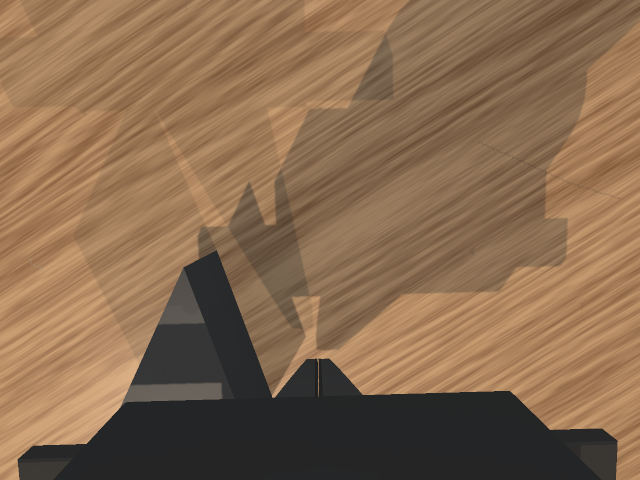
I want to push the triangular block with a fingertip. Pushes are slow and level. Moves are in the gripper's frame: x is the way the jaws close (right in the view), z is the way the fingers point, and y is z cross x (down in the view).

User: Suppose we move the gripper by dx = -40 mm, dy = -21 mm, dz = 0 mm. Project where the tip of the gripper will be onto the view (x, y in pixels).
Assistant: (206, 313)

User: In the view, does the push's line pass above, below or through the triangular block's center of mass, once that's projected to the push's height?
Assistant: Above it

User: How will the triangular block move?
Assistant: It slides, and turns counterclockwise by about 25° (seen from above).
